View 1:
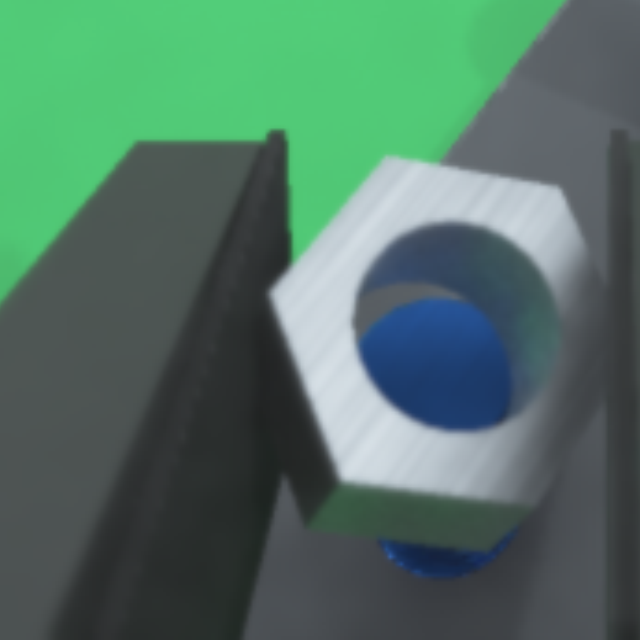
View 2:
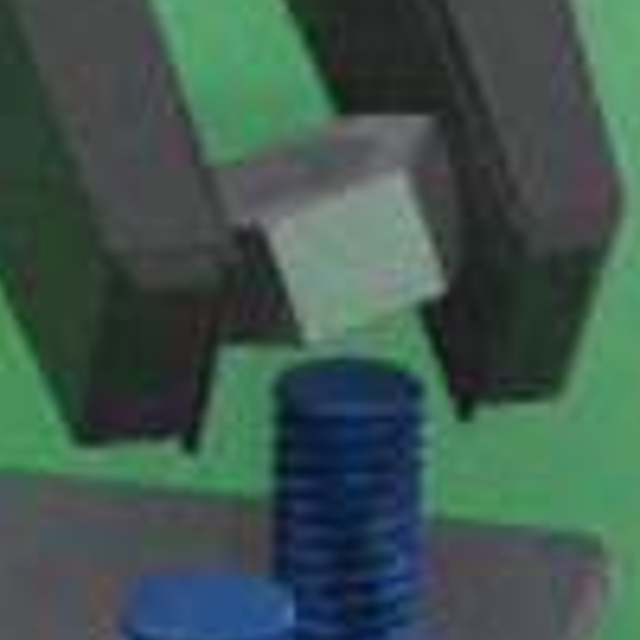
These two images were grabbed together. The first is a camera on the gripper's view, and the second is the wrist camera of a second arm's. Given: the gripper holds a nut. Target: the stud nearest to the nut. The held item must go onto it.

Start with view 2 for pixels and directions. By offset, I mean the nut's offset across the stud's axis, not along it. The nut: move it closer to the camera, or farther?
Closer
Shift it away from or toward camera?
Toward
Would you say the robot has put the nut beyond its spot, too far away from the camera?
Yes
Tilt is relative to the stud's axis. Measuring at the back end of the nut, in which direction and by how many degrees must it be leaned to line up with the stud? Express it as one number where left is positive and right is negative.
-19.1°
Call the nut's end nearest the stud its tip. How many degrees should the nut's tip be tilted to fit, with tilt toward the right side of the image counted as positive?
-19.1°
